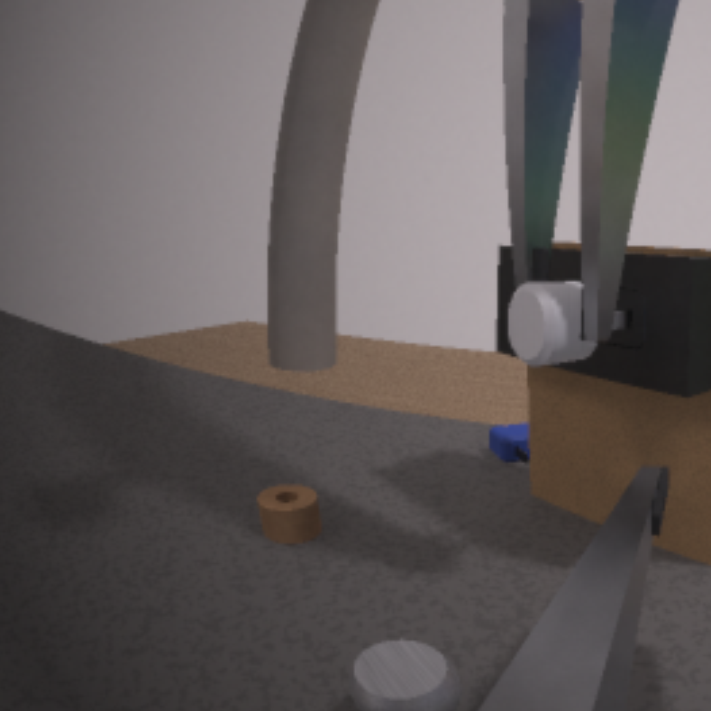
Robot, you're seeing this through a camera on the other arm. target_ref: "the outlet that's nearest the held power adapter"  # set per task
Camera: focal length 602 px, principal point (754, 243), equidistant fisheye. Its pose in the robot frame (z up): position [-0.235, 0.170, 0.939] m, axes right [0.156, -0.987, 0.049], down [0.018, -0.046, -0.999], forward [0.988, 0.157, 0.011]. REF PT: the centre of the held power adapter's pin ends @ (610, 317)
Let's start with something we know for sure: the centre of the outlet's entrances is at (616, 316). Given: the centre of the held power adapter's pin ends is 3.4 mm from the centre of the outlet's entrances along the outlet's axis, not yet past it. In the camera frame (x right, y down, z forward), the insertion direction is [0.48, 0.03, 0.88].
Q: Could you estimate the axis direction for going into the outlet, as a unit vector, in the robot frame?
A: [0.94, -0.33, 0.00]
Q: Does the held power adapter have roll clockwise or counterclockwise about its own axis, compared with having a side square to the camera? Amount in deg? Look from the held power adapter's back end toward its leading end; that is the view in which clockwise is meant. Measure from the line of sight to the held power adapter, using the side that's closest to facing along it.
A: Clockwise, 10°
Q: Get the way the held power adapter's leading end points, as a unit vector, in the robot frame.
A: [0.94, -0.34, 0.00]
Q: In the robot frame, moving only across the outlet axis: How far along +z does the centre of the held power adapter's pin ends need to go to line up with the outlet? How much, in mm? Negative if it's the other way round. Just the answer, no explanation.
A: 0
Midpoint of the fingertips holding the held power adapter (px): (562, 334)
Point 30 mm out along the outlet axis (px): (559, 322)
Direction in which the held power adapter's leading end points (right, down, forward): [0.48, 0.03, 0.88]
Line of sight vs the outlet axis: 42°
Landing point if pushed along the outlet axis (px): (616, 316)
